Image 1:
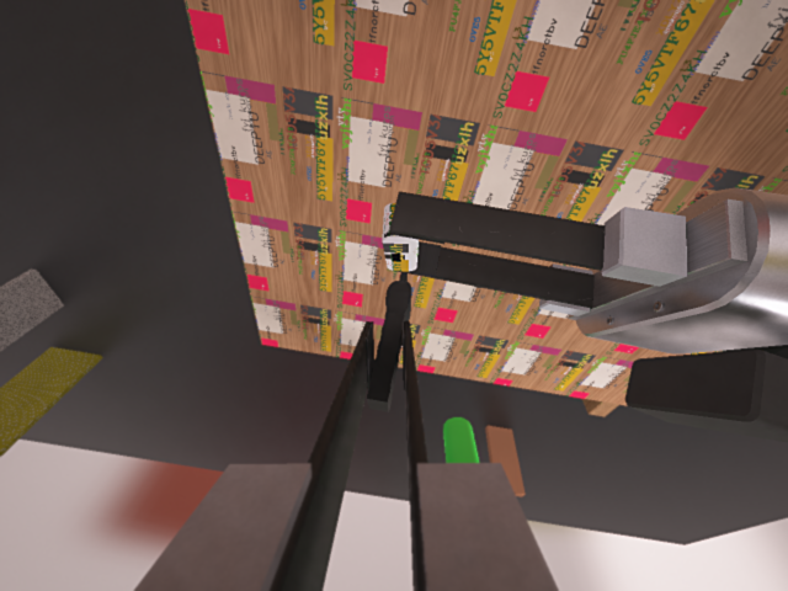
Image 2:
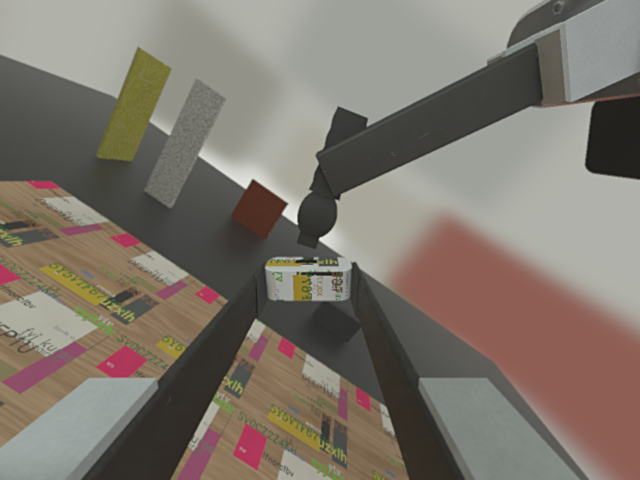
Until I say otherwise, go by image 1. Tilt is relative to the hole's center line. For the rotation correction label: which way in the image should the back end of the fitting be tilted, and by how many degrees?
Right, 7°
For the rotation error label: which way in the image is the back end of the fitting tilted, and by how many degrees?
Left, 7°
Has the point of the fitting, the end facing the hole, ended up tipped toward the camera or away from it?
Away from it
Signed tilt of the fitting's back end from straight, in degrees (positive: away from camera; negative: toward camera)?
-19°
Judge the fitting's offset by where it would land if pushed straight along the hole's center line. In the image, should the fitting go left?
Yes
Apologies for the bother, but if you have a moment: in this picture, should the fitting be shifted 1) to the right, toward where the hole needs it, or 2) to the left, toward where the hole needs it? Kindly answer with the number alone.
2
